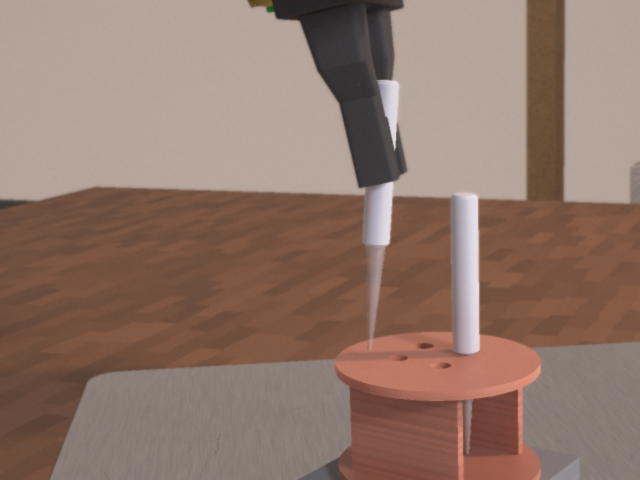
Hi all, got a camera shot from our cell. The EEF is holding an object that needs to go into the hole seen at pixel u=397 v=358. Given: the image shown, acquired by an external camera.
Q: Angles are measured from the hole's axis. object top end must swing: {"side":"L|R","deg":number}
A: {"side":"L","deg":5}
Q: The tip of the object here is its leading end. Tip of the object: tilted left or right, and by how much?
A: Left by 5°
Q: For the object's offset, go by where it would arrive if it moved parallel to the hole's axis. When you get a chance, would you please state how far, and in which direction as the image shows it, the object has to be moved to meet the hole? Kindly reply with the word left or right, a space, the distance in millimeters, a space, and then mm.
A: right 9 mm
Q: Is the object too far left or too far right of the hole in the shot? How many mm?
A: Left, 9 mm
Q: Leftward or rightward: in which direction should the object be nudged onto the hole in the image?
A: Rightward
